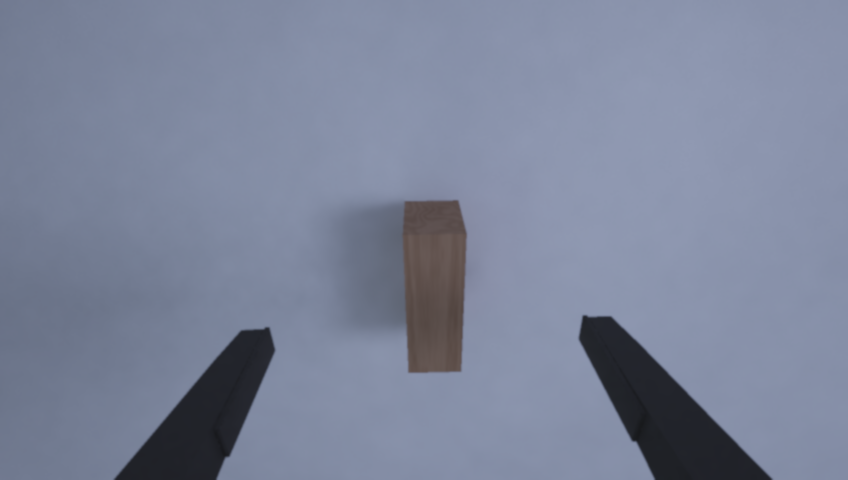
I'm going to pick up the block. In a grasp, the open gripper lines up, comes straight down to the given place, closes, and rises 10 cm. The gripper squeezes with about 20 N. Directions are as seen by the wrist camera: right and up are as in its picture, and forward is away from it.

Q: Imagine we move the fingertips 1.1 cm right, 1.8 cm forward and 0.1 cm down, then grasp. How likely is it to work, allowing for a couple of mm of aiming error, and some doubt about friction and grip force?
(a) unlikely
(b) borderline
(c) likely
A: b

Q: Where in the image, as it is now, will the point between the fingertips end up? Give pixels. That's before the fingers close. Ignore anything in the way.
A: [456, 323]
